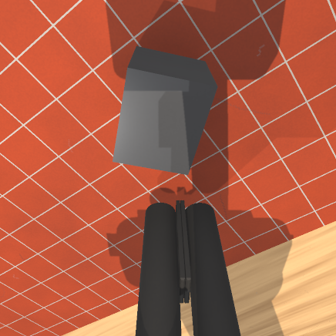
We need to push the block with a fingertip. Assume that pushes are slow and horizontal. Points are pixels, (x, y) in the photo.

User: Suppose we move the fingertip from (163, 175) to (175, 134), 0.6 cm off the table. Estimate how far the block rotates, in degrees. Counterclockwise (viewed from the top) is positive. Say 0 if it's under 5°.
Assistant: 13
